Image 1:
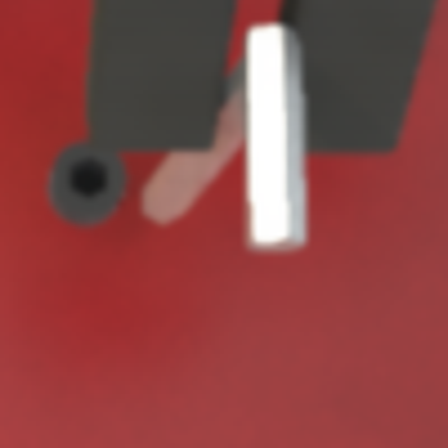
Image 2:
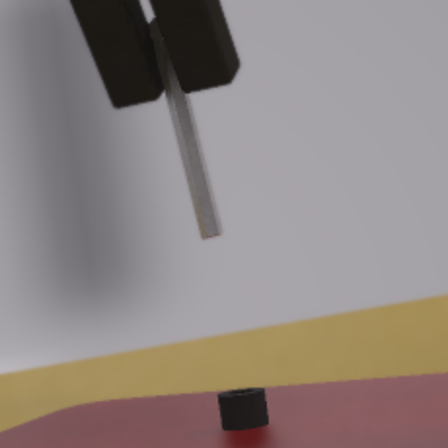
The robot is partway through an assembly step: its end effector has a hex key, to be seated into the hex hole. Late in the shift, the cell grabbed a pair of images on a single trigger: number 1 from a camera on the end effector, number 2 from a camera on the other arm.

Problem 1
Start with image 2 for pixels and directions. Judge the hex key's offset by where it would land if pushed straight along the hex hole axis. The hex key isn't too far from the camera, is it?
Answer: Yes, it is.
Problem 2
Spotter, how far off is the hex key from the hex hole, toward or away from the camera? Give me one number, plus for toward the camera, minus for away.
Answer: -9.5 mm
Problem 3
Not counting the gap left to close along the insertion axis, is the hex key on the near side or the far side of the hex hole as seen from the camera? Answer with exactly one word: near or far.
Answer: far
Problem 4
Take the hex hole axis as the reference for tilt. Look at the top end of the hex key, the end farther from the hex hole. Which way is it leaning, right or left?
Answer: Left
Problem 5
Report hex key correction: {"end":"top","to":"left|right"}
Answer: {"end":"top","to":"right"}
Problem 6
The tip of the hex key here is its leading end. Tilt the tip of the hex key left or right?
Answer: Left
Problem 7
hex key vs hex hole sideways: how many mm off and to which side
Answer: 1.1 mm, left
